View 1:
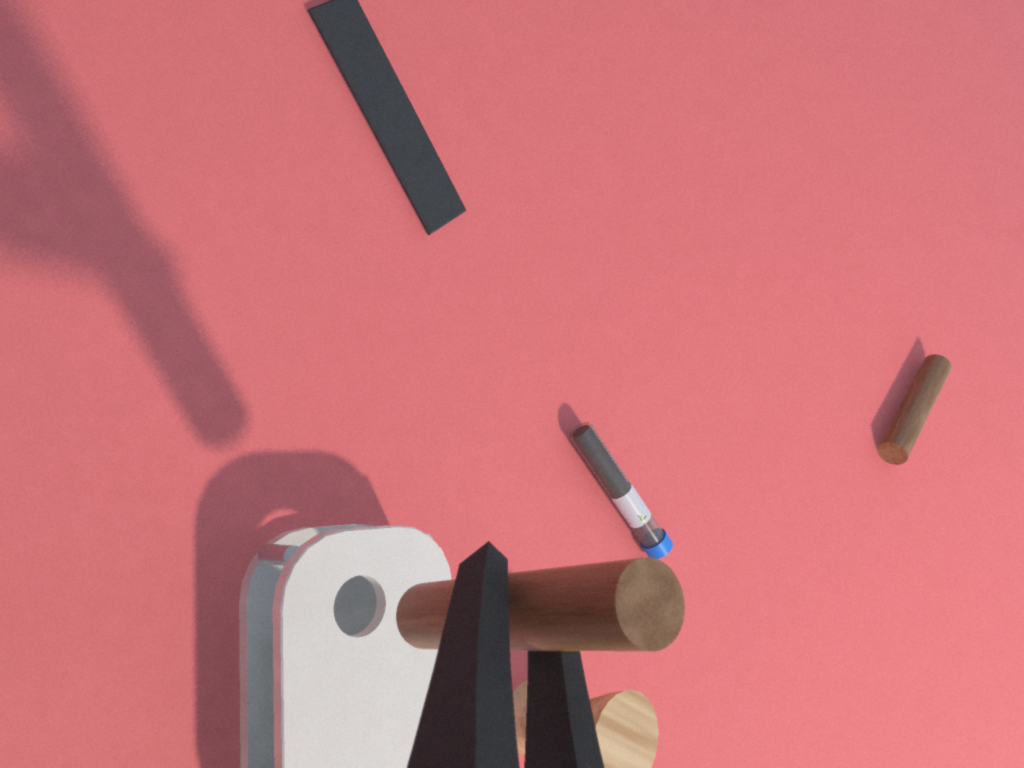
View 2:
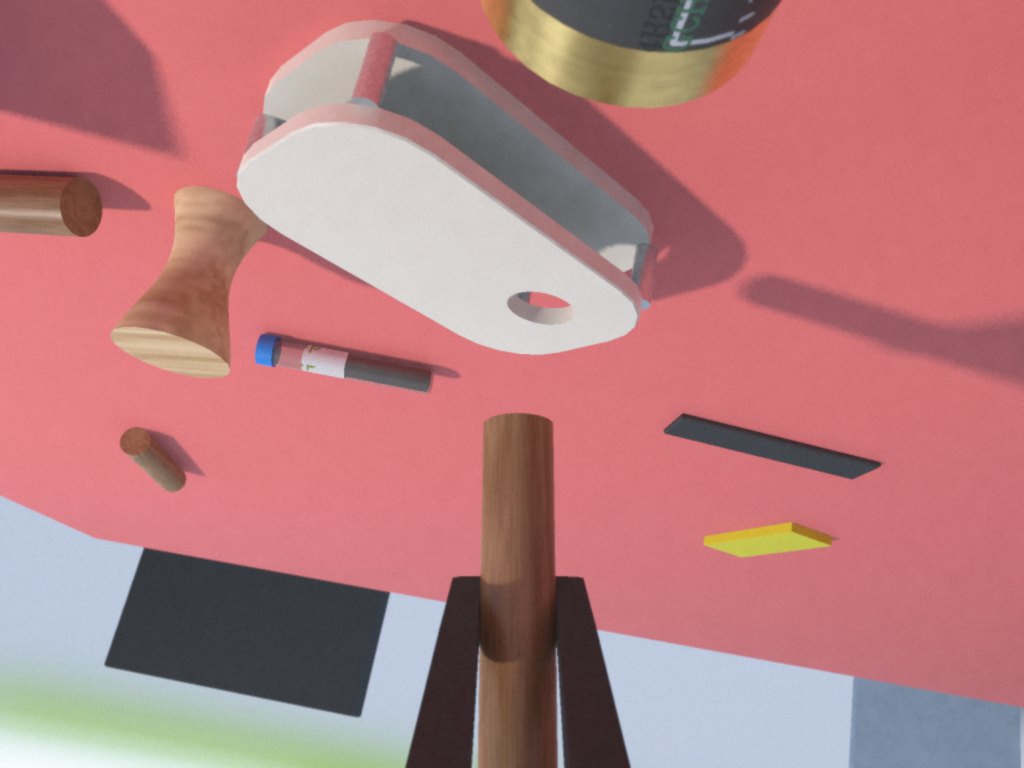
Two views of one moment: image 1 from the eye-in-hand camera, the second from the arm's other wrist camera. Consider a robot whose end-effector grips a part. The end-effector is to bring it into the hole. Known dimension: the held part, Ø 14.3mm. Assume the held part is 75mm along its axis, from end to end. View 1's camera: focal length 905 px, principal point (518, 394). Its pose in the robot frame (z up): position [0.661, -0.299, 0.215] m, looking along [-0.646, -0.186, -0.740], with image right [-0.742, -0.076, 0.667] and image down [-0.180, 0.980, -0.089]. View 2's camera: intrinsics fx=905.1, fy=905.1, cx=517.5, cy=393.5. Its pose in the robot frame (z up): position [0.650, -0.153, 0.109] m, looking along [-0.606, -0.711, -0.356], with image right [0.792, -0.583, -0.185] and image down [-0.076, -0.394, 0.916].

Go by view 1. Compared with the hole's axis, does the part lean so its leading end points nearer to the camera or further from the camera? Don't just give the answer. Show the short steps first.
If it were straight, the part would be seen about 37° from end-on
It's seen about 28° from end-on
Its rear end leans 37 - 28 = 9° nearer to the camera, so its leading end points further from the camera
So: further
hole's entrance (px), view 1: (360, 606)
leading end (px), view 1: (425, 615)
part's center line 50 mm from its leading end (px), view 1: (558, 608)
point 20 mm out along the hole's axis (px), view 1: (407, 613)
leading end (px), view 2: (518, 424)
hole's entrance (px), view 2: (540, 308)
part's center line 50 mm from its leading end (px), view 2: (517, 682)
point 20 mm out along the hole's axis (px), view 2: (523, 394)
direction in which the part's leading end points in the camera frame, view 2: [0.00, -0.93, 0.36]
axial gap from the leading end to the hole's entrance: 26.8 mm
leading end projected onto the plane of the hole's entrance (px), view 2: (541, 308)
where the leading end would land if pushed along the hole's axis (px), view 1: (360, 605)
